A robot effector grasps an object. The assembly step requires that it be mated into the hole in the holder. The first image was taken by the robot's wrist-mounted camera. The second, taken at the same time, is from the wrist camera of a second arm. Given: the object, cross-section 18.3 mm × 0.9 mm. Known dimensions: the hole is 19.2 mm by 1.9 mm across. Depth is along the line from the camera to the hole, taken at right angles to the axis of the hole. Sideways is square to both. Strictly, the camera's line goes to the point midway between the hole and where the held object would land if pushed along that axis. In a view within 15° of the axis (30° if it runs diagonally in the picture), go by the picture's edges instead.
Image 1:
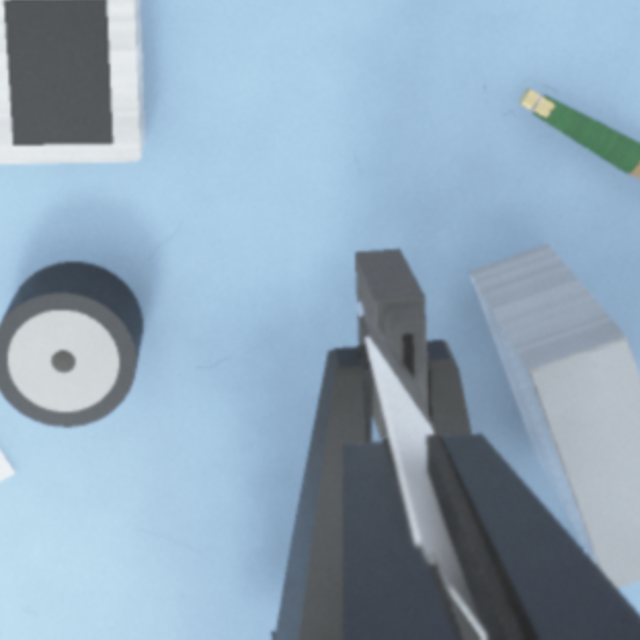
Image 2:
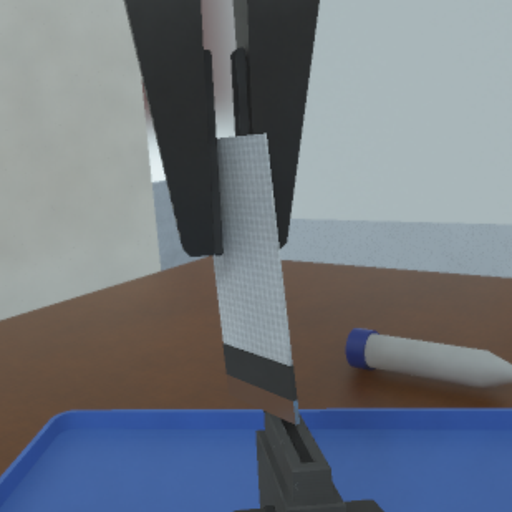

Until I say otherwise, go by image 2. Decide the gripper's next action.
Swing the object's tail end 3.3° right, pivoting on its leading end. Turn it 29.7° clockwise, as seen from its tail end. Shift the object 5.1 mm right and 7.7 mm to the near side. Then guide it straight in.

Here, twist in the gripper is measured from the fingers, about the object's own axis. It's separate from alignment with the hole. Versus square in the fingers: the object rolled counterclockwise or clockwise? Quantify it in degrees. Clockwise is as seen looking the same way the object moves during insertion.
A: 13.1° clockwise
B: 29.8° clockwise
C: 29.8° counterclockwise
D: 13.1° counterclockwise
C

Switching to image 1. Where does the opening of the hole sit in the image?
[410, 387]

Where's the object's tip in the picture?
[387, 346]

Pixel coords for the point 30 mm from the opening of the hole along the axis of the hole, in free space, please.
[467, 528]

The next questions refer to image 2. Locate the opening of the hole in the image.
[293, 433]

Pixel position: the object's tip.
[262, 408]

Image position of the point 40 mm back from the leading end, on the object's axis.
[236, 184]

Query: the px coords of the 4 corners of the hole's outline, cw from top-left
[276, 409], [286, 408], [314, 461], [302, 462]

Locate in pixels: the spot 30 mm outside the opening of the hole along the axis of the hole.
[284, 253]

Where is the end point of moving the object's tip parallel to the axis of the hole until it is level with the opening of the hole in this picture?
[262, 413]

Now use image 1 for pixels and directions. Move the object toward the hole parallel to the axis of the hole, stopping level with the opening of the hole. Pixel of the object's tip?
[386, 342]
